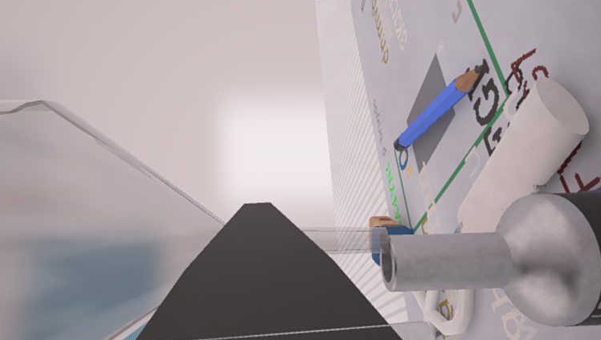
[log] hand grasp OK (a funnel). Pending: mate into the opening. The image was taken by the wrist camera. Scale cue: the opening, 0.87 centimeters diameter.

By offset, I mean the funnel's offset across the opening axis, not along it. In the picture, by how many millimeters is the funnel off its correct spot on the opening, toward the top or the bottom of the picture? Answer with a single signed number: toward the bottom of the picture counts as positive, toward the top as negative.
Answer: -5.3 mm
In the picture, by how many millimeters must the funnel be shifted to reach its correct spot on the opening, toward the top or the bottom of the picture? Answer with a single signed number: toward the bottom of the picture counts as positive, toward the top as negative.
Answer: +5.3 mm
